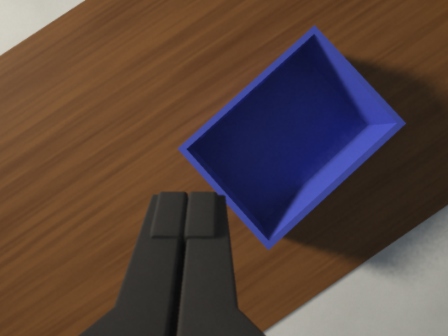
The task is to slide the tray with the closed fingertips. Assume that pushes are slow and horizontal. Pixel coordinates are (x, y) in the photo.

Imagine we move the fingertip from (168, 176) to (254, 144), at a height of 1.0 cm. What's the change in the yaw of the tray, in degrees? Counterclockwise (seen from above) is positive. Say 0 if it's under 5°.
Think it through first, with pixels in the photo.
In the photo, it goes mostly right.
The center of mass is at (283, 136).
The push's line passes through the center of mass.
Pushing right, through the center of mass, slides it with almost no turn.
Answer: 0
